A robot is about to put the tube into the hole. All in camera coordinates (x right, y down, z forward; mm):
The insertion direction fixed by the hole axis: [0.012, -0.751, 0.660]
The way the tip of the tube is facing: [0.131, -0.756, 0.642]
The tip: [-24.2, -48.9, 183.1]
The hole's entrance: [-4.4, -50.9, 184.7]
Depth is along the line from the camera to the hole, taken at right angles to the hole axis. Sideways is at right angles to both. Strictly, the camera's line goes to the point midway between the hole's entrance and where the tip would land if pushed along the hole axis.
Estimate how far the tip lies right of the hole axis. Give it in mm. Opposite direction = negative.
-19.6

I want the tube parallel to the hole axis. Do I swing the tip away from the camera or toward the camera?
Away

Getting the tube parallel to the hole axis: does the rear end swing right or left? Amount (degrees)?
Right, 7°

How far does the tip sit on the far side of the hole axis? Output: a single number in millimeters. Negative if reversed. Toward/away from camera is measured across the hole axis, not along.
3.1
